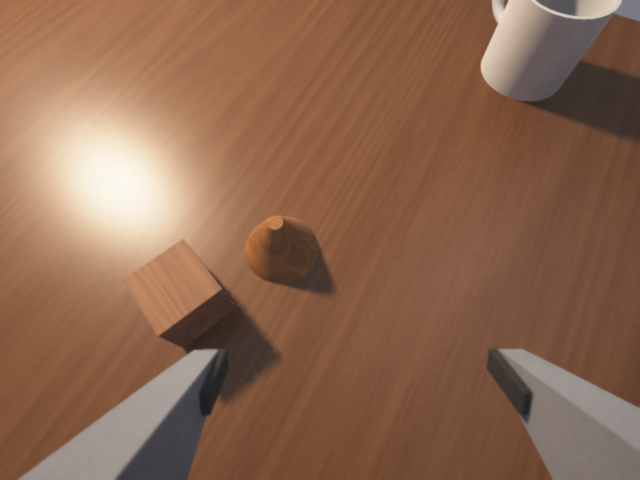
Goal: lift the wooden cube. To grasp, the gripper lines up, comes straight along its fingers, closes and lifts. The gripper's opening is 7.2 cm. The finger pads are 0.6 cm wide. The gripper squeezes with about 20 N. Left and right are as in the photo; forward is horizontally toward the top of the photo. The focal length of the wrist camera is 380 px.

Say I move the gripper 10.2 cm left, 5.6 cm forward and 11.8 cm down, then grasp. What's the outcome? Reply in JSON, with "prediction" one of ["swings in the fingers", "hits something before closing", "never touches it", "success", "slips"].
{"prediction": "success"}
